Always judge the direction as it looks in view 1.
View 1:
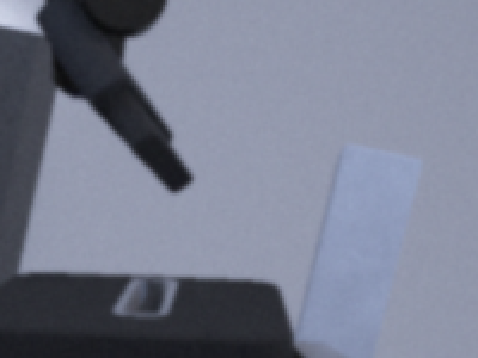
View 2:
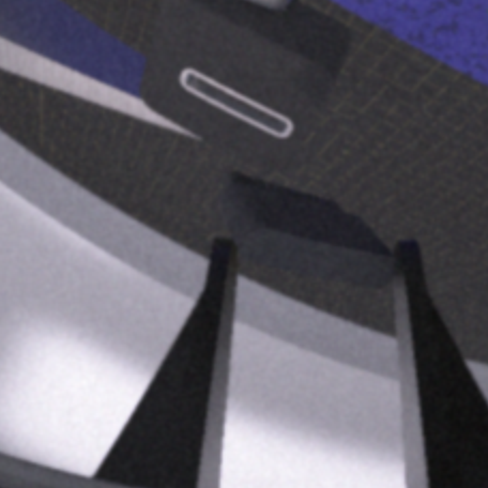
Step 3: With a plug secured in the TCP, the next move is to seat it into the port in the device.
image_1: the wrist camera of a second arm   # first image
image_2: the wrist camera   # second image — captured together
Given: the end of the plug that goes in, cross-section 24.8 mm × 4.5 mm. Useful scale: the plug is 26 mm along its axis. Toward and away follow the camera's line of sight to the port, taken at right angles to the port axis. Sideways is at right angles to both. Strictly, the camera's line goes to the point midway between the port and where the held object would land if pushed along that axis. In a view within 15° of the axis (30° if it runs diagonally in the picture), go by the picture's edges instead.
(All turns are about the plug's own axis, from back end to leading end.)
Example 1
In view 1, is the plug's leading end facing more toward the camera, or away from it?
Toward
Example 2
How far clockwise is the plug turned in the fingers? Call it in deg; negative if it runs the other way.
-25
